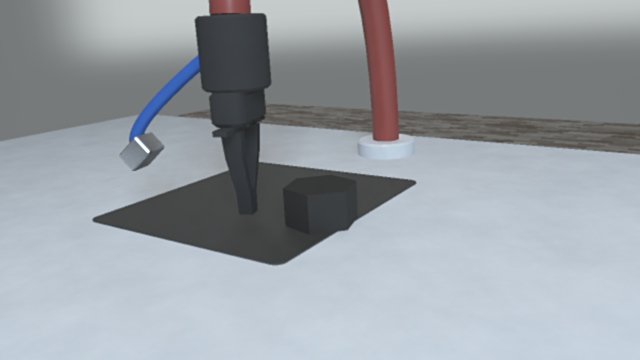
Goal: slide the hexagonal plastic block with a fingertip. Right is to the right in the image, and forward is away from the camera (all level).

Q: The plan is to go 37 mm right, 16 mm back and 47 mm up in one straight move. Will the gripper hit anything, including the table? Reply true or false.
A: false
